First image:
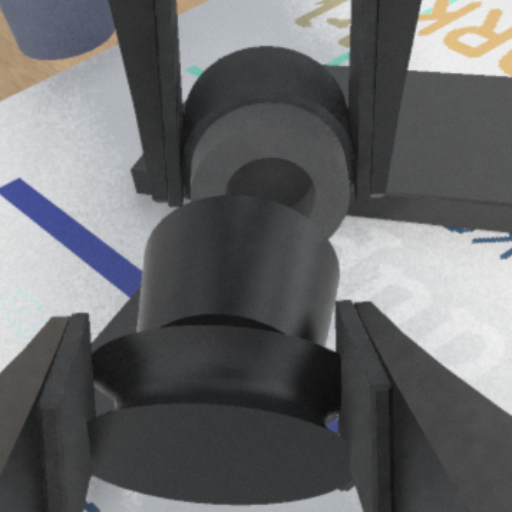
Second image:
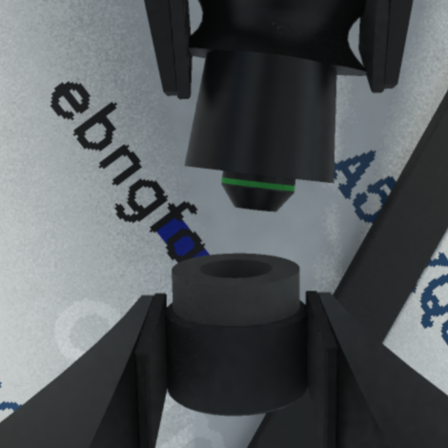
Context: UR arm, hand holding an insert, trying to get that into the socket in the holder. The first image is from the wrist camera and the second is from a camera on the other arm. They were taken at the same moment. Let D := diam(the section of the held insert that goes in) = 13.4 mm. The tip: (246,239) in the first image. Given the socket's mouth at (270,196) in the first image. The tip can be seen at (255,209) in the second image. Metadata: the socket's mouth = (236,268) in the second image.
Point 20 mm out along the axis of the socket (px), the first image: (275,274)
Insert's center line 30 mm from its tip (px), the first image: (222,398)
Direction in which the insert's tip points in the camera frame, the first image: [0.06, -0.68, 0.73]
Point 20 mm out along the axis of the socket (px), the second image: (234,160)
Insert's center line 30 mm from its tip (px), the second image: (274,42)
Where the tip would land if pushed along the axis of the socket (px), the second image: (256,268)
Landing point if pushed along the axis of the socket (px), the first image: (245,197)

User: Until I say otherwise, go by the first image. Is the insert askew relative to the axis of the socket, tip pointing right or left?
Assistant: Right

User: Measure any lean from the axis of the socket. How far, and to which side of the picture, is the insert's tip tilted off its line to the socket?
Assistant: 7° to the right

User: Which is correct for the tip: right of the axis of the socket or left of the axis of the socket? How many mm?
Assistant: Left, 3.7 mm

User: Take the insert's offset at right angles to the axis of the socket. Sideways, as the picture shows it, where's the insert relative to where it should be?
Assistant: Too far left

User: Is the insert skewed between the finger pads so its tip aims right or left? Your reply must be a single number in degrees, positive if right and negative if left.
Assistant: 9

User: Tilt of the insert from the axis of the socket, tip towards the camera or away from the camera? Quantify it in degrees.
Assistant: Towards, 8 degrees

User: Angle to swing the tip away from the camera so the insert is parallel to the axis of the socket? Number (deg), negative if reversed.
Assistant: 8

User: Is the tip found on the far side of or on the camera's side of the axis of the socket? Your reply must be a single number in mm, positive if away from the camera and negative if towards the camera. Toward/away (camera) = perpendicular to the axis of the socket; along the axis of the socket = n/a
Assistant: -0.1
